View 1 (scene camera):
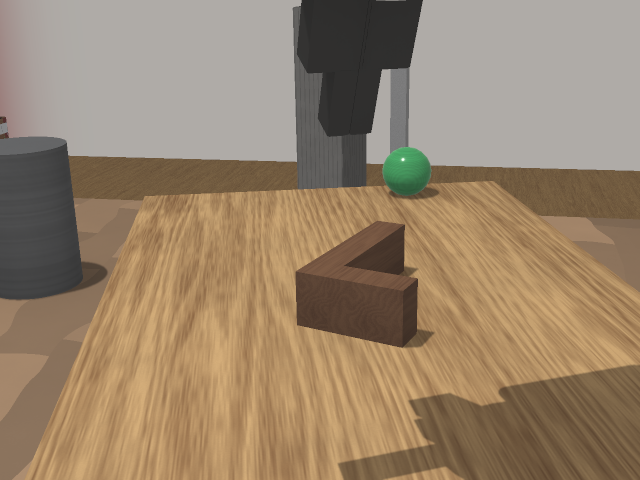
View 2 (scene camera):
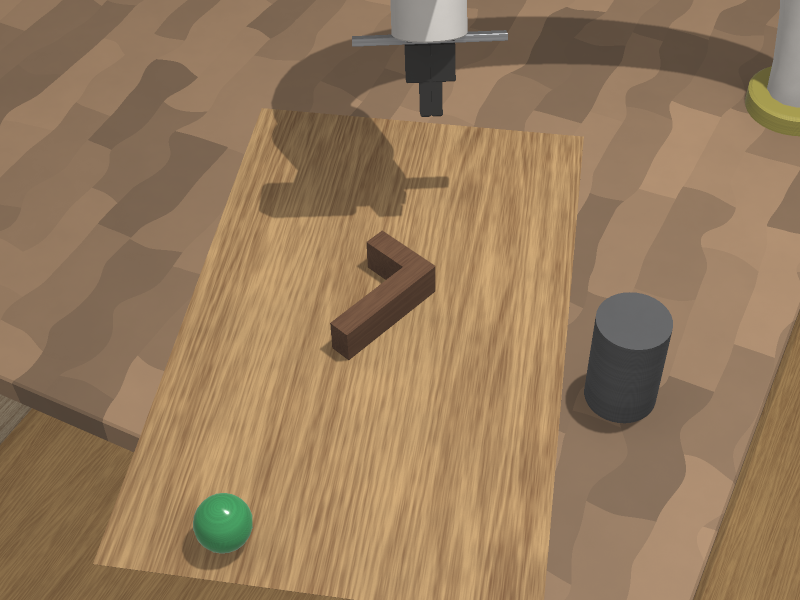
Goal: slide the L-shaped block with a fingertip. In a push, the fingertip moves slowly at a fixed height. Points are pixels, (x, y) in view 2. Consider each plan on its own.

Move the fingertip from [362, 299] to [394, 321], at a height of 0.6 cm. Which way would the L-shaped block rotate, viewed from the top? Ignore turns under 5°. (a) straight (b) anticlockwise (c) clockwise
b

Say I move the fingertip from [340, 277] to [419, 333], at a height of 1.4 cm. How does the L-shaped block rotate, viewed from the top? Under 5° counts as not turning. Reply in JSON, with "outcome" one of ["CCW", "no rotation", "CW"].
{"outcome": "CCW"}

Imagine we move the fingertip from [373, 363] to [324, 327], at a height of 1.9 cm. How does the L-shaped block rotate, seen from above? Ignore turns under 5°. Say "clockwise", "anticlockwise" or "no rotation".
clockwise

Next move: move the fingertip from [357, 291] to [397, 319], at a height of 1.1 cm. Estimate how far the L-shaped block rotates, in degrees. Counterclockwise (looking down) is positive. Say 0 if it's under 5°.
28

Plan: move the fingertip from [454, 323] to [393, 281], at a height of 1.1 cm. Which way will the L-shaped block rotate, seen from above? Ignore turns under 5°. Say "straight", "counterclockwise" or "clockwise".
counterclockwise
